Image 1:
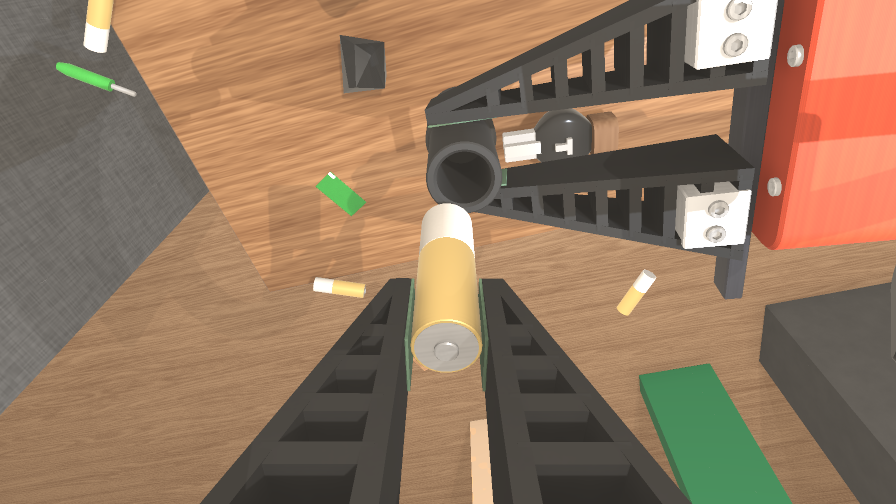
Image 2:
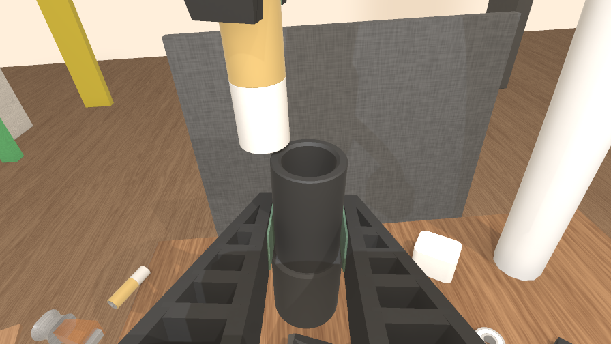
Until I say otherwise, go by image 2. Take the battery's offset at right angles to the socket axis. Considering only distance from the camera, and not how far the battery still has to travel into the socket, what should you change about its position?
Move it closer to the camera

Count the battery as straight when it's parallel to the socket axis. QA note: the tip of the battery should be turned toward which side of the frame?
Left

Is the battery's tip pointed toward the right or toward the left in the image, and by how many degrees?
Toward the right, 2°

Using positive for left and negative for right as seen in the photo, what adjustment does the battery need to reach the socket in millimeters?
-12 mm

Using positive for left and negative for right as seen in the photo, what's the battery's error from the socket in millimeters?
+12 mm

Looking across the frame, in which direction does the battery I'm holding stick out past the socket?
To the left.
